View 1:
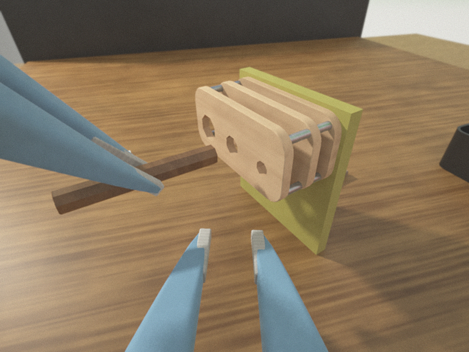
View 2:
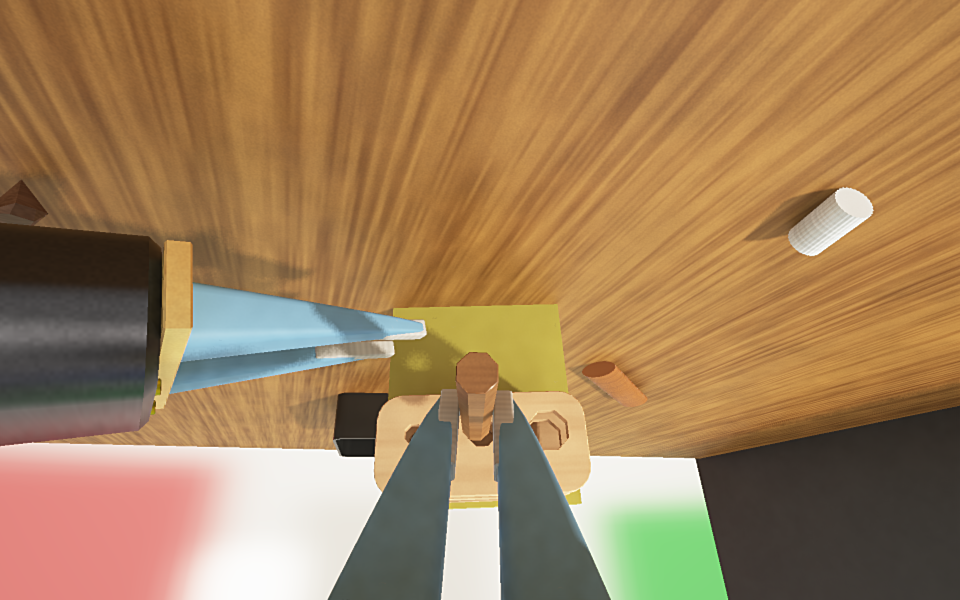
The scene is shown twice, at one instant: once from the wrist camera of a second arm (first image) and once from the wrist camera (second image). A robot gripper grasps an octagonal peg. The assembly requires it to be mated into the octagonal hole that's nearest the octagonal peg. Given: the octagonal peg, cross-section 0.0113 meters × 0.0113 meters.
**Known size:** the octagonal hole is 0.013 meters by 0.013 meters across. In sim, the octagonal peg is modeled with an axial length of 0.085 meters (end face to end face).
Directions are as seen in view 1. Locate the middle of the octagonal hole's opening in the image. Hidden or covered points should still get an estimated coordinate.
(231, 146)

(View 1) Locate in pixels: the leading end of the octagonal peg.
(213, 154)

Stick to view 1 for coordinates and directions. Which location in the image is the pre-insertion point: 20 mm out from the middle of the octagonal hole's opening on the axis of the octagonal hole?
(204, 155)

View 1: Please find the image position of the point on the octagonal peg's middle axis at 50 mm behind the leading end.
(130, 180)

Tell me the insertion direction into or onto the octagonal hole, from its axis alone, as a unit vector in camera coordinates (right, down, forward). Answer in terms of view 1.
[0.84, -0.34, 0.43]

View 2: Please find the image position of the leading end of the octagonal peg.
(475, 426)

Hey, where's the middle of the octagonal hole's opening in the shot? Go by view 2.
(481, 431)

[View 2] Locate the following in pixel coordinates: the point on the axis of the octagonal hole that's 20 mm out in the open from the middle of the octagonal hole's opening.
(482, 422)

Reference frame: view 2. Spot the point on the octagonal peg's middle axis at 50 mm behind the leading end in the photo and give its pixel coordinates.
(476, 401)

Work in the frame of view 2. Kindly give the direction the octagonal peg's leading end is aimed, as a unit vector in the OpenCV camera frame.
[-0.01, 0.42, 0.91]

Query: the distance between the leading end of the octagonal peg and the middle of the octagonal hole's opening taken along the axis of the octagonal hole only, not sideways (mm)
15 mm

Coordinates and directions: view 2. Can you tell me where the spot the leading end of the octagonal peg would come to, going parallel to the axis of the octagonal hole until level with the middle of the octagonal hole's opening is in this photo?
(475, 433)

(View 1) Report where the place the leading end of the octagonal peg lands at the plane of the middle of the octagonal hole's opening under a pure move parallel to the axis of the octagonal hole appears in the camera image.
(234, 146)

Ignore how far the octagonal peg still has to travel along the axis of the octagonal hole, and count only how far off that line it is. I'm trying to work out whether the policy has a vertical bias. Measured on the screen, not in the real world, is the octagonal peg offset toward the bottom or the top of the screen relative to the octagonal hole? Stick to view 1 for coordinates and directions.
Bottom

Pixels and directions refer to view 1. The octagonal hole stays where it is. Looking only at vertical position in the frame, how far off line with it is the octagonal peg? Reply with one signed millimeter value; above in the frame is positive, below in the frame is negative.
-1 mm

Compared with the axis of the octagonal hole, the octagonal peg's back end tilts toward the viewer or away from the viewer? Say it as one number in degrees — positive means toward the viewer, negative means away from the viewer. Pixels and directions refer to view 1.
+1.4

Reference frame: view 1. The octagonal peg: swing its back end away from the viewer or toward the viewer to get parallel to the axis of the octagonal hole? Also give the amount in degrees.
Away, 1.4°

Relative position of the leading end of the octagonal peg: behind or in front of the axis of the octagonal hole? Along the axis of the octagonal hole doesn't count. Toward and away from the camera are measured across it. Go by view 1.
In front

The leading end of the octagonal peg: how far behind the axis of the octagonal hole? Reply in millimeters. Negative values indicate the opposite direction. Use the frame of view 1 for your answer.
-3

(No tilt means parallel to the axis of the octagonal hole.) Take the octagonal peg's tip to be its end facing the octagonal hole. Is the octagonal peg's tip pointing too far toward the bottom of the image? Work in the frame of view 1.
Yes
